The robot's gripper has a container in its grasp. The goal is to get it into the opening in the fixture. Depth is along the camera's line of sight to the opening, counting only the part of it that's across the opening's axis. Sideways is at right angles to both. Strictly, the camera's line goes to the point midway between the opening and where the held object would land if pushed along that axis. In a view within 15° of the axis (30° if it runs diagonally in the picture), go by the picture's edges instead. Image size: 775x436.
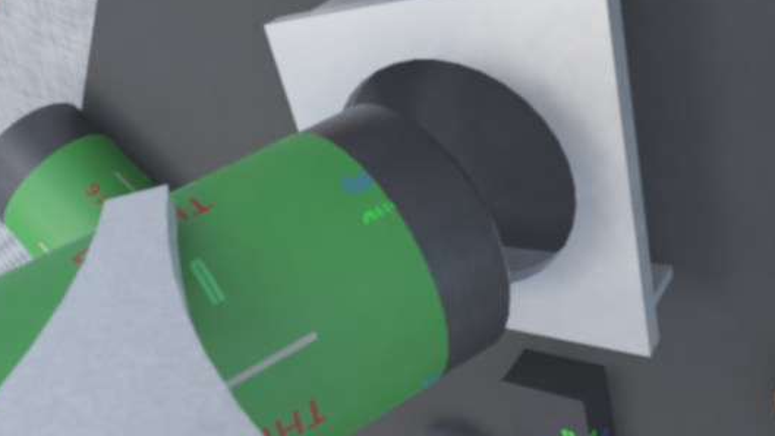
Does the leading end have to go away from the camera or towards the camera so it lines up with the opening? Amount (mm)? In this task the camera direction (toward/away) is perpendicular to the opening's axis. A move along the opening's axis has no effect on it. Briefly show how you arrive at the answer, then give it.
Leading end at [414, 226], opening at [442, 180]
Gap along the axis ≈ 19.6 mm
Pushed straight in, it lands at [458, 183]
Its miss has a component of 8.2 px towards the camera
Scale that way ≈ 3.27 px/mm
Offset = 8.2 / 3.27 = 2.5 mm
Answer: away, 2.5 mm
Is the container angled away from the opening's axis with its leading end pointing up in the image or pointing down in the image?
down
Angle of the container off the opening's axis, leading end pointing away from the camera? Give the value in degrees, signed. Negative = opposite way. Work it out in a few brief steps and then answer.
If it were straight, the container would be seen about 46° from end-on
It's seen about 62° from end-on
Its rear end leans 62 - 46 = 16° away from the camera, so its leading end points towards the camera
Answer: -16
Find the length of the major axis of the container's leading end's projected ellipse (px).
257 px
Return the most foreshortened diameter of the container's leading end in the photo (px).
123 px
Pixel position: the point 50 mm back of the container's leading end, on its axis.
[216, 334]
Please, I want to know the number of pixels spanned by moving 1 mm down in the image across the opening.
4.3
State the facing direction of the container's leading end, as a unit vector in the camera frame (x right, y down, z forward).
[0.87, -0.44, 0.25]
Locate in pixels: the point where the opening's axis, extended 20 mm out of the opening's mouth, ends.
[397, 223]
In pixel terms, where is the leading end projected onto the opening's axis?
[398, 222]
